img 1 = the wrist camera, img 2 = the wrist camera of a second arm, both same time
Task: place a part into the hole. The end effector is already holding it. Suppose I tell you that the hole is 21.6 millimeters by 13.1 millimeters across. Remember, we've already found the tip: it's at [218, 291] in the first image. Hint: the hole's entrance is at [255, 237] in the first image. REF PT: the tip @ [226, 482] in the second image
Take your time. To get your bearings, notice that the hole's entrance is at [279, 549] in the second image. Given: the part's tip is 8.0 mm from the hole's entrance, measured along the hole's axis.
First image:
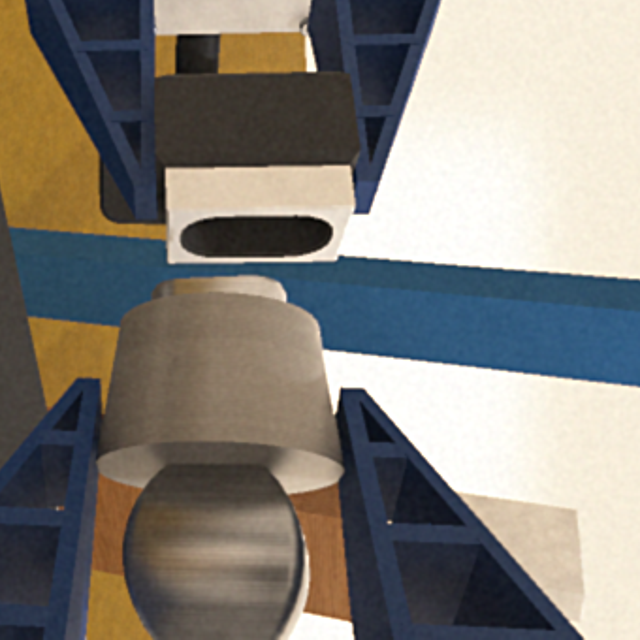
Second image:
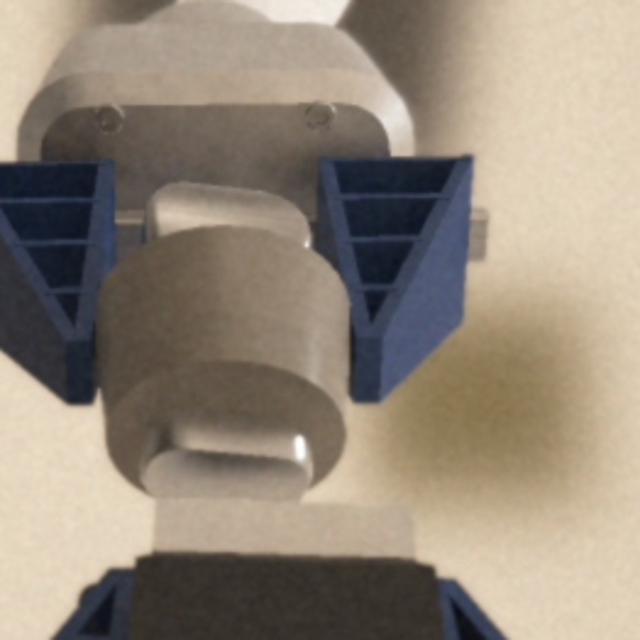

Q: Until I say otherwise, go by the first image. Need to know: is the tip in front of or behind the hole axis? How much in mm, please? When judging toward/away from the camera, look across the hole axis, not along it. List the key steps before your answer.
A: Tip at [218, 291], hole at [255, 237]
Gap along the axis ≈ 8.0 mm
Pushed straight in, it lands at [215, 242]
Its miss has a component of 2.5 px away from the viewer
Scale that way ≈ 2.9 px/mm
Offset = 2.5 / 2.9 = 0.9 mm
Answer: behind, 0.9 mm
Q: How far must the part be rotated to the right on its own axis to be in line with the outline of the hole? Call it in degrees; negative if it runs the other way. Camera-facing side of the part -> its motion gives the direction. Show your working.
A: Across its tip, its midline runs from [156, 293] to [282, 289]
Matched to the hole, that would run from [155, 289] to [281, 293]
So it's rolled about 10° to the left
Answer: +10
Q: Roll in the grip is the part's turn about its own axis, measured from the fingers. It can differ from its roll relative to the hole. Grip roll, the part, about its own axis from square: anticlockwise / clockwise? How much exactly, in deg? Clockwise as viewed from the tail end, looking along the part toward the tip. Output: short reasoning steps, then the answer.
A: Across its tip, its midline runs from [156, 293] to [282, 289]
Square in the fingers, that would run from [155, 289] to [281, 293]
So it's rolled about 10° anticlockwise
Answer: anticlockwise, 10°
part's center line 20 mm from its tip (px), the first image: [218, 427]
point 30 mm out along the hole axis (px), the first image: [270, 439]
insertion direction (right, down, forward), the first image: [0.00, -0.86, 0.51]
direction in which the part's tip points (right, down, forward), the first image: [0.05, -0.87, 0.50]
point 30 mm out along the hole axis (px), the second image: [276, 352]
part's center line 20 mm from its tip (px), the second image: [222, 354]
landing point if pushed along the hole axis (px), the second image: [225, 540]
